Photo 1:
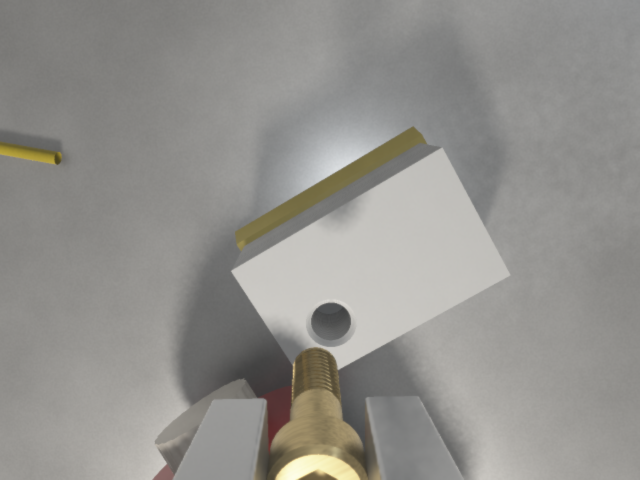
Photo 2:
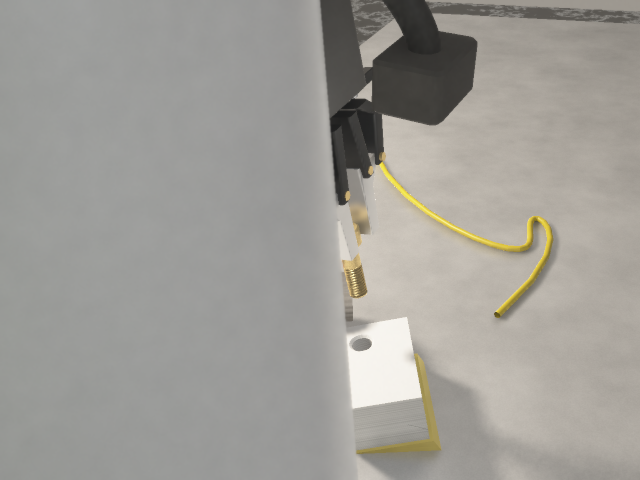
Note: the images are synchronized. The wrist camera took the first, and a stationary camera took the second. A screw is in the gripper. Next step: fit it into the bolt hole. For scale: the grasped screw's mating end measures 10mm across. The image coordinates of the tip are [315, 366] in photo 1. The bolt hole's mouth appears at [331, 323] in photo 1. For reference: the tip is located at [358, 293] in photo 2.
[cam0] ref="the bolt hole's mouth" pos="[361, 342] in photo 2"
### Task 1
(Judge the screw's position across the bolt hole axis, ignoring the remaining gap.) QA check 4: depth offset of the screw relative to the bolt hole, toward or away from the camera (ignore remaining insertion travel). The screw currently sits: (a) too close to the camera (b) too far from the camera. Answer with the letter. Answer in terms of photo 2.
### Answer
b
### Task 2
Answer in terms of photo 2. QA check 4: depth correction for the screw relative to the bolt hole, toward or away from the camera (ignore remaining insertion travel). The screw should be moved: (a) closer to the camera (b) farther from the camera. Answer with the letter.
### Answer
a
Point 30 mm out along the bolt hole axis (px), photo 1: [335, 373]
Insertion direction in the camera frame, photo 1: [-0.01, -0.21, 0.98]
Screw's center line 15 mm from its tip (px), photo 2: [353, 270]
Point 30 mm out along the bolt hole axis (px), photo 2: [351, 300]
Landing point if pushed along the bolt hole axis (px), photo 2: [368, 338]
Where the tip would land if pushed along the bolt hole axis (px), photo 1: [314, 315]
